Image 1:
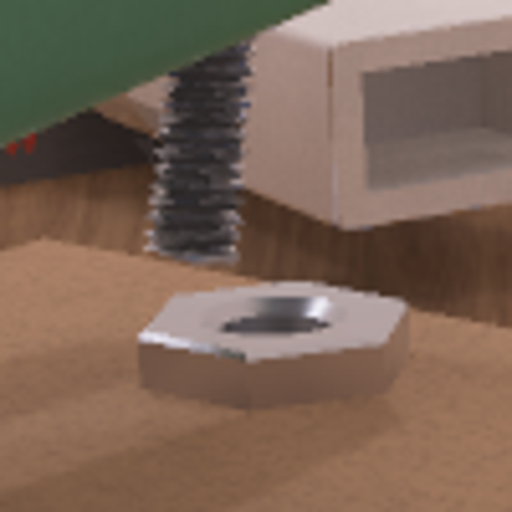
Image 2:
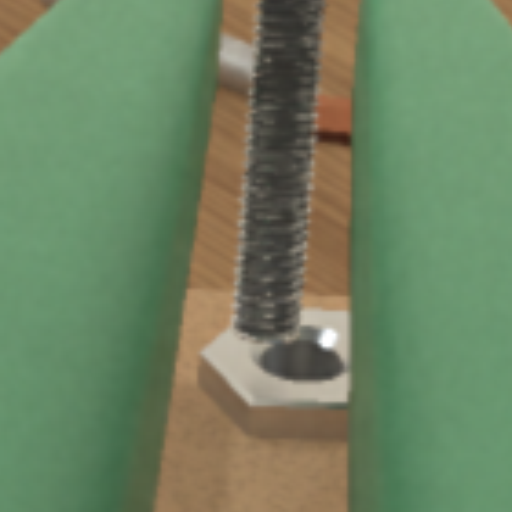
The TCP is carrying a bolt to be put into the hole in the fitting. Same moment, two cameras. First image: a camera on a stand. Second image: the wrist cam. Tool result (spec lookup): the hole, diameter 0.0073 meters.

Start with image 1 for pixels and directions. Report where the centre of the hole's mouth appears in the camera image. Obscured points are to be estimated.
(273, 315)
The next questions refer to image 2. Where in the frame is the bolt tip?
(265, 332)
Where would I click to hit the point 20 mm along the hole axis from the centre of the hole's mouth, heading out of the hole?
(320, 144)
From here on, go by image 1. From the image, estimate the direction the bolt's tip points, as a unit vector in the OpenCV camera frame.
[-0.10, 1.00, -0.02]
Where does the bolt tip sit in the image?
(191, 257)
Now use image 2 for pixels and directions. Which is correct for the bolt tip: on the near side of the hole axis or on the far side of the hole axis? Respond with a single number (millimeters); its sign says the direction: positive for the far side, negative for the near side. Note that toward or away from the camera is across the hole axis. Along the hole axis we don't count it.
-3.6
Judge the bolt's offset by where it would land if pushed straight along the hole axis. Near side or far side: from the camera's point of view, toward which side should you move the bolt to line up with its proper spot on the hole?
Far side
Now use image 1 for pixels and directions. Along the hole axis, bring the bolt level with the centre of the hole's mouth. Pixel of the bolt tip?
(194, 319)
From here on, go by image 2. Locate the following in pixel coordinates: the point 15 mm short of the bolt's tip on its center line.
(279, 159)
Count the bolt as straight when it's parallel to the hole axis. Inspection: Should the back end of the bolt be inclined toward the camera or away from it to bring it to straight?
The back end should be inclined 12° toward the camera.
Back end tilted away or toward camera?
away
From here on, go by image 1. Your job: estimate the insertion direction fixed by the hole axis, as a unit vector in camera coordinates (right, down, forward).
[0.06, 0.99, 0.11]
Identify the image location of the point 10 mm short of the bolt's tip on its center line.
(206, 97)
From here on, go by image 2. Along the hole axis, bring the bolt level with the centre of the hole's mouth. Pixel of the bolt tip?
(262, 373)
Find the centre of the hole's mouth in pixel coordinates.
(302, 353)
